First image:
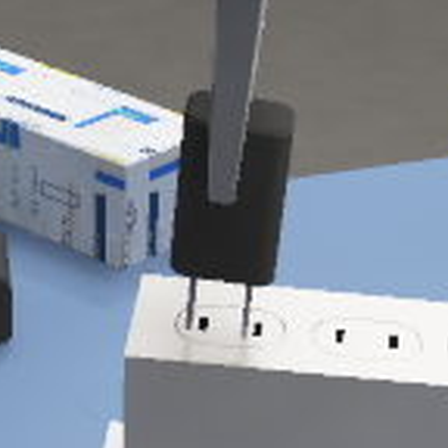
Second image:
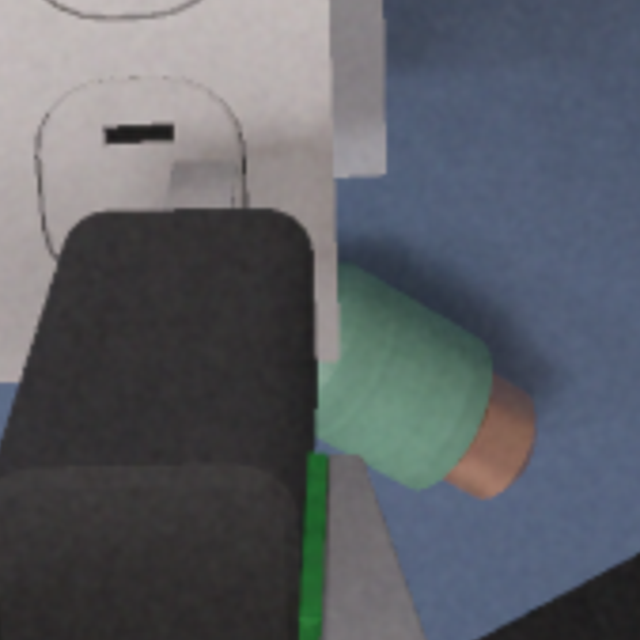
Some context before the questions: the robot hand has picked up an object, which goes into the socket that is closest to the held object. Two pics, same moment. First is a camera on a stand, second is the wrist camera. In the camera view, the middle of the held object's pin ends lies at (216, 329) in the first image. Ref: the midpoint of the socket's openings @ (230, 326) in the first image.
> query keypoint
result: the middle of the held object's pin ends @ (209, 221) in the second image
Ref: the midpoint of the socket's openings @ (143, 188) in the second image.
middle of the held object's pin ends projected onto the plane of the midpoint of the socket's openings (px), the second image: (209, 209)
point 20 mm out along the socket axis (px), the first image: (235, 244)
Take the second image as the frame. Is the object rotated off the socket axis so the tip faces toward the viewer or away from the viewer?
away
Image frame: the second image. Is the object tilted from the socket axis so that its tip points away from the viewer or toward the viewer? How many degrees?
away, 3 degrees
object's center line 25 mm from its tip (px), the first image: (228, 222)
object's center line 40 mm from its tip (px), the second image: (158, 516)
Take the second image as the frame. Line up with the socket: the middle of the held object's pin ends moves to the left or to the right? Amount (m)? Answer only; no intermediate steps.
left, 0.0068 m
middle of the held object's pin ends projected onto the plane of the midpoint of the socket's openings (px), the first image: (216, 337)
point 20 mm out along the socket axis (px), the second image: (129, 321)
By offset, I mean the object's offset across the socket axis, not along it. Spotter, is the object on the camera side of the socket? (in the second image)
No
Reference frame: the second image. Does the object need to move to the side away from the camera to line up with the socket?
No
